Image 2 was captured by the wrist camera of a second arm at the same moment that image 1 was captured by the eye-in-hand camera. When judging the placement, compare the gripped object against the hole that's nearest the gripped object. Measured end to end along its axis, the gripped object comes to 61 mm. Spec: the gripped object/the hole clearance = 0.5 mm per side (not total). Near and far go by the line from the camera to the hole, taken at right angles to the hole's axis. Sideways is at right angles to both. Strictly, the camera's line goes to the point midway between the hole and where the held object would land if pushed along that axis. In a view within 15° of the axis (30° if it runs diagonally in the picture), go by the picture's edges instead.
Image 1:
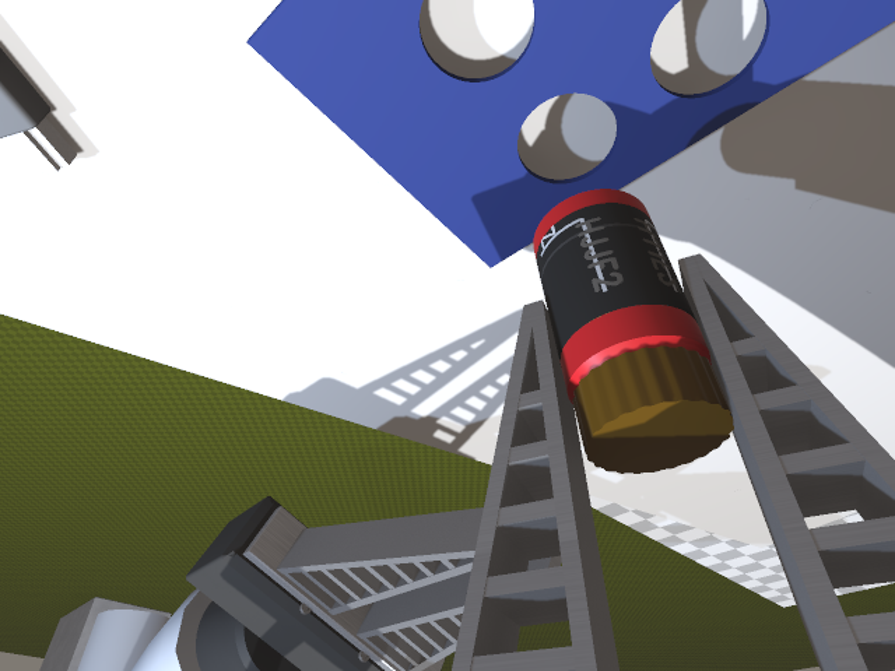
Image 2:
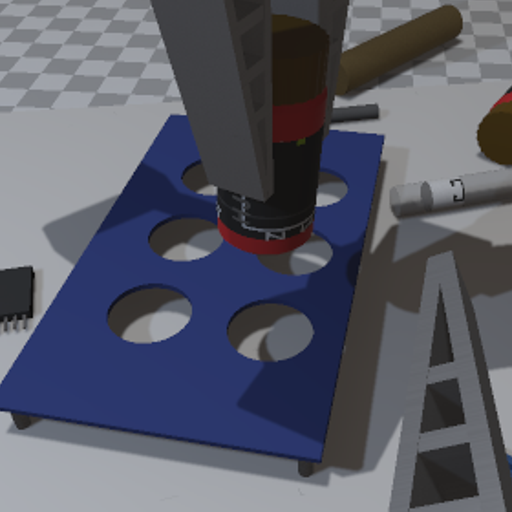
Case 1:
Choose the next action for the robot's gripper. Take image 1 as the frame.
Tilt the gripped object's back end 3° left and 3° toward the camera, pivoting on its leading end. Then slide it straight in.
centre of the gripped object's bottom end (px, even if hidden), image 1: [589, 231]
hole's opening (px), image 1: [567, 141]
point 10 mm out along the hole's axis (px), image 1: [571, 159]
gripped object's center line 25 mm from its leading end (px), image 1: [612, 302]
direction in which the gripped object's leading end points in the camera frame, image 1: [-0.06, -0.77, 0.64]
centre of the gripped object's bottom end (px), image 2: [265, 229]
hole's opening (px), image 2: [270, 328]
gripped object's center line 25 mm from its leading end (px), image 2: [268, 159]
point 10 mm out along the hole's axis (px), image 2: [269, 308]
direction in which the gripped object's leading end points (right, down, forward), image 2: [-0.07, 0.73, 0.68]
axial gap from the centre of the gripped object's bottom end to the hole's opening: 44 mm
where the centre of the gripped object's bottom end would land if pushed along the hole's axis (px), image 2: [268, 328]
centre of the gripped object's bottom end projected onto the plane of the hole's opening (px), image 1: [566, 140]
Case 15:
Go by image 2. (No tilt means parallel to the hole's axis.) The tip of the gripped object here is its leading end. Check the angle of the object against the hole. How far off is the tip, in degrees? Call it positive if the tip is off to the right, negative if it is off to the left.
-4°
